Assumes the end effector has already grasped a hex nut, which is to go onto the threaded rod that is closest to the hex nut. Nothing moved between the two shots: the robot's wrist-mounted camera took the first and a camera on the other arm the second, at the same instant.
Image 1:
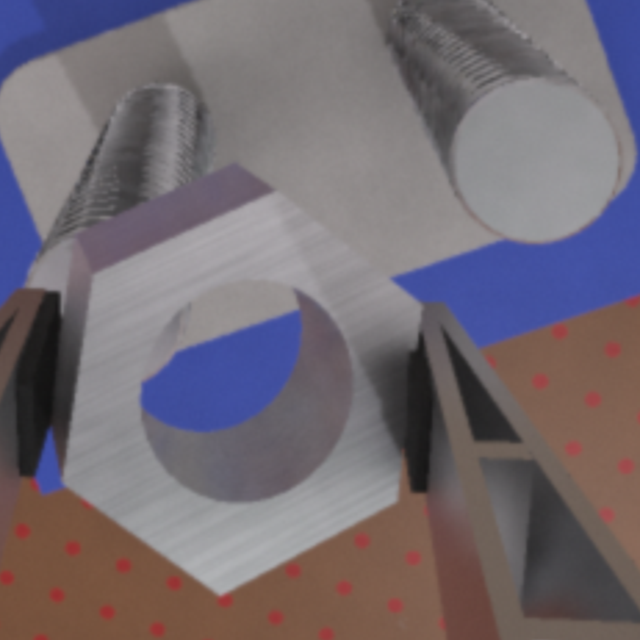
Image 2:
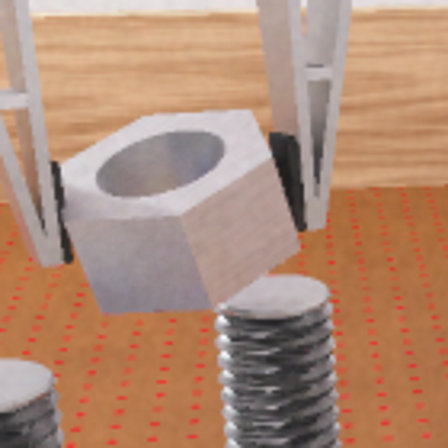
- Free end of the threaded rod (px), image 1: [102, 313]
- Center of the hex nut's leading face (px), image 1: [210, 334]
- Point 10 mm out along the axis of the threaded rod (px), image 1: [91, 347]
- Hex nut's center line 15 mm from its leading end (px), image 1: [237, 374]
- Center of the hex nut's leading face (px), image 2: [194, 254]
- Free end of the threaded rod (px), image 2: [272, 292]
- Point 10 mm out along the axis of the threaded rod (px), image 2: [268, 244]
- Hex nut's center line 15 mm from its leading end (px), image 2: [169, 188]
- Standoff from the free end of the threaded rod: 10.9 mm
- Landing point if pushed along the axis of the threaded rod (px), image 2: [199, 308]
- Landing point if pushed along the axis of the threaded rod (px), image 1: [214, 298]

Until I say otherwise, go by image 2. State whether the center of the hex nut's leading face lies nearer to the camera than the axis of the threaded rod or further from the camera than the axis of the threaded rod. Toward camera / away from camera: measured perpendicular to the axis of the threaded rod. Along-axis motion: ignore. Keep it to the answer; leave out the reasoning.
Nearer

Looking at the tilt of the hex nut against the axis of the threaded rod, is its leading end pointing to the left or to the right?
Right

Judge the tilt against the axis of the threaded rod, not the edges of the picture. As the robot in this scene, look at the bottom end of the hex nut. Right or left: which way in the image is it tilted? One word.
right

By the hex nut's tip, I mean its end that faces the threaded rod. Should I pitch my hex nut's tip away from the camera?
No.

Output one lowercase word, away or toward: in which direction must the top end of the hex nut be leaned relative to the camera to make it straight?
away
